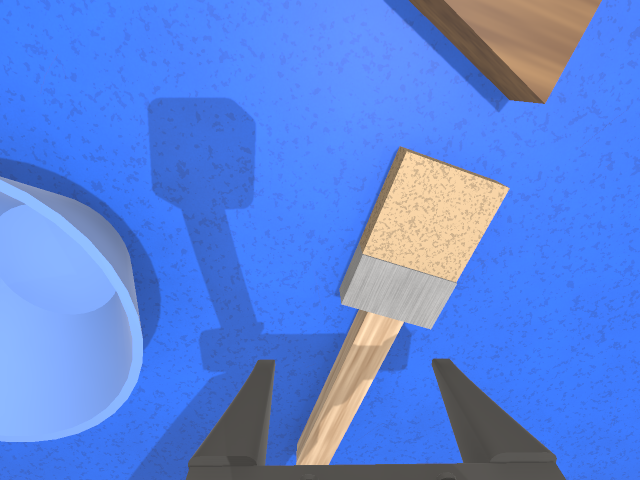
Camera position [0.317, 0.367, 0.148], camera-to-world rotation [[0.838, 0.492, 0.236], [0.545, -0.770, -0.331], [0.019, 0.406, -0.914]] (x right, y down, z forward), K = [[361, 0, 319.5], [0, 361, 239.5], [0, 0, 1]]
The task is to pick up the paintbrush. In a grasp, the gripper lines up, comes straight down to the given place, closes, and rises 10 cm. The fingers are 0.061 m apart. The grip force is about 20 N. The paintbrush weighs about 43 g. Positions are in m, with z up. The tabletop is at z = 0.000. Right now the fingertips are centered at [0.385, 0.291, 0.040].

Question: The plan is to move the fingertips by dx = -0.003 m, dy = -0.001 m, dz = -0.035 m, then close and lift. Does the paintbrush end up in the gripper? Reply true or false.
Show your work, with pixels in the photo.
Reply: Open fingertips: [274, 308] and [402, 308]
Their height above the table: 0.005 m
Way in: a finger hits the paintbrush at [417, 319].
Answer: false

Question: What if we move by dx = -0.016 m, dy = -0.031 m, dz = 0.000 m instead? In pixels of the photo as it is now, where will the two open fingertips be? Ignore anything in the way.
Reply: [202, 397] and [352, 395]

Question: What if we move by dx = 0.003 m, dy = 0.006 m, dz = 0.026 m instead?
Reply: [286, 413] and [477, 412]
